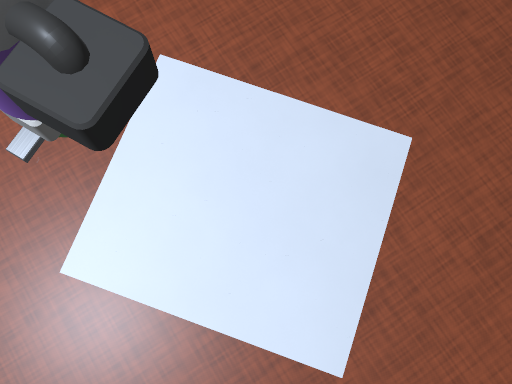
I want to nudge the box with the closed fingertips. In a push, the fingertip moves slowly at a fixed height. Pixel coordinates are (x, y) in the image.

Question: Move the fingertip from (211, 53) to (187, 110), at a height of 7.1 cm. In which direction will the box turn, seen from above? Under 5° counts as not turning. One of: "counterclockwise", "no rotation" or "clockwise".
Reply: counterclockwise
